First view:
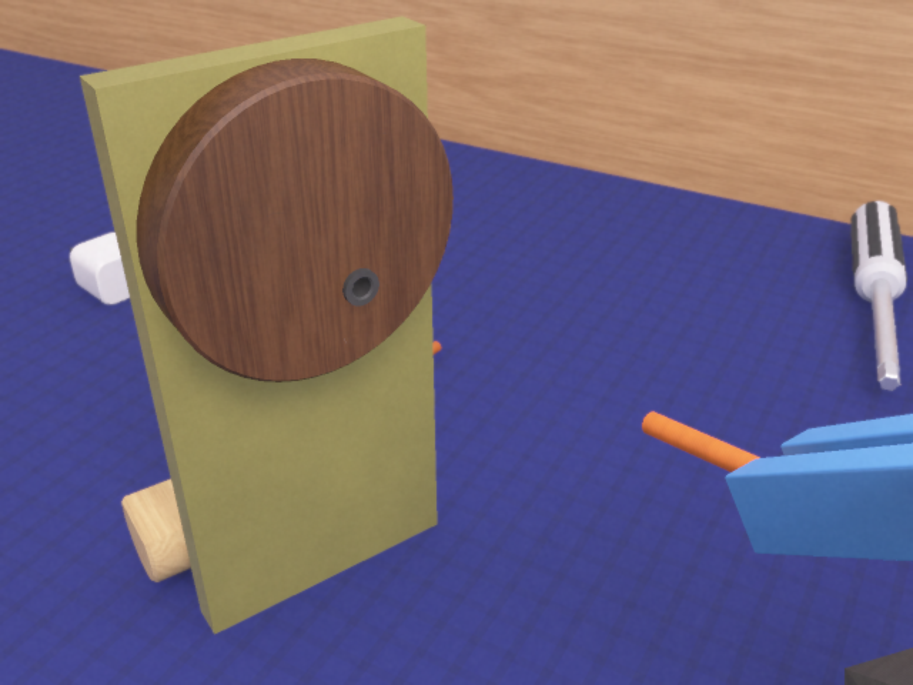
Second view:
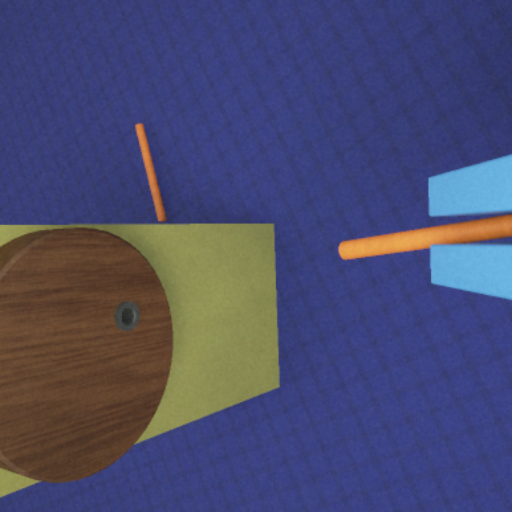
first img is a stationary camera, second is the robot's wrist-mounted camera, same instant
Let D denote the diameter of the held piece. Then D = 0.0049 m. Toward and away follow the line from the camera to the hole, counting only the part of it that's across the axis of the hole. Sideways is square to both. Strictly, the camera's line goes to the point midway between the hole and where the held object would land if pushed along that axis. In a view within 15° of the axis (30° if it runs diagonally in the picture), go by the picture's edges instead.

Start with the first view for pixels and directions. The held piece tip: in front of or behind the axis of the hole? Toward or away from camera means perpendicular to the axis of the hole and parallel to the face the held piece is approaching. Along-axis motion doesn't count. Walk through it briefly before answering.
The first view: tip at (648, 421), hole at (362, 288)
The second view: tip at (343, 250), hole at (128, 316)
Let g be the gap along the axis, d the offset away from the first view's camera, and s the offset downward in the first view
s ≈ -15.3 mm
In the first view it looks 63.7 mm out along the axis: 0.65 g + 0.76 d + 0.04 s = 63.7
In the second view it looks -20.9 mm across the axis (down is positive): -0.79 d + 0.61 s = -20.9
Solving: g = 81.8 mm, d = 14.6 mm
=> behind
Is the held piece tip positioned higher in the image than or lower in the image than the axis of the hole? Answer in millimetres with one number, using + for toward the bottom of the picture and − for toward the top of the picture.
-15.3
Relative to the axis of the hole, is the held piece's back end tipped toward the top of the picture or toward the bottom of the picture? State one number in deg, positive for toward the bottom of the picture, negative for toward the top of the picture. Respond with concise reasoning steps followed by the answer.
Tip at (648, 421)
20 mm back along its center line: (729, 458)
If it were straight, that would be at (721, 473)
The difference has a component of 17.7 px toward the top of the picture
At about 5.13 px/mm, that's 17.7 / 5.13 = 3.5 mm
Its back end leans asin(3.5 / 20) = 10° that way, so its tip points toward the bottom of the picture
=> -10
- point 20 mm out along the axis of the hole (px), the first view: (404, 322)
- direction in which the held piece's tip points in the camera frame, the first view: [-0.65, -0.29, 0.70]
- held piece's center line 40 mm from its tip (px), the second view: (492, 228)
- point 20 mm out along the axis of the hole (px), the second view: (171, 319)
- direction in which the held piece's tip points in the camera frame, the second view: [-0.72, 0.12, 0.69]
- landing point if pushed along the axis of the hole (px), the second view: (127, 254)
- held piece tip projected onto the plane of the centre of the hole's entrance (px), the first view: (430, 267)
